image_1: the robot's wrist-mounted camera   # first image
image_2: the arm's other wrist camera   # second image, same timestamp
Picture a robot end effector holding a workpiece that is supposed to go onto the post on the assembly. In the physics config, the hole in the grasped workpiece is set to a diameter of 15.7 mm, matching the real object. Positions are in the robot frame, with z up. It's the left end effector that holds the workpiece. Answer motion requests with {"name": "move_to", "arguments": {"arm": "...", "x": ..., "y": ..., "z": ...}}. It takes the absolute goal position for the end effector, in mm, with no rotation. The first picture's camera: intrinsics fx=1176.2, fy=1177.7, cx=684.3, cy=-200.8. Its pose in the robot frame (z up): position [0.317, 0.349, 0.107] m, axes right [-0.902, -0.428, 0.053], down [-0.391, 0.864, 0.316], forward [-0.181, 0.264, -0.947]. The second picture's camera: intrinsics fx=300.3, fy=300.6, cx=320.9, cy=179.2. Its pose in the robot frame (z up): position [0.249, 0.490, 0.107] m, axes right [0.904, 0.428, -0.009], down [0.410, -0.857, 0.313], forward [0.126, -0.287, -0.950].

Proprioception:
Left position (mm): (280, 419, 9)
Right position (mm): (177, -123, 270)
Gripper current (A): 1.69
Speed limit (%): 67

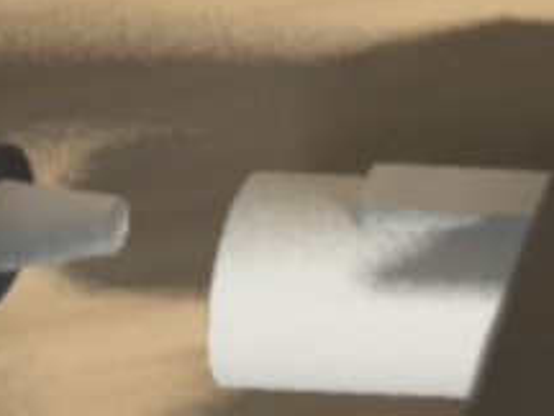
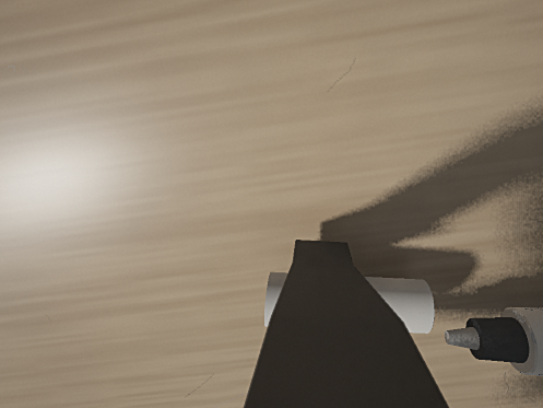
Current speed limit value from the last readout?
67%
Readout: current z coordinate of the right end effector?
270 mm
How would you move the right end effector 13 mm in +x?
{"name": "move_to", "arguments": {"arm": "right", "x": 190, "y": -123, "z": 270}}
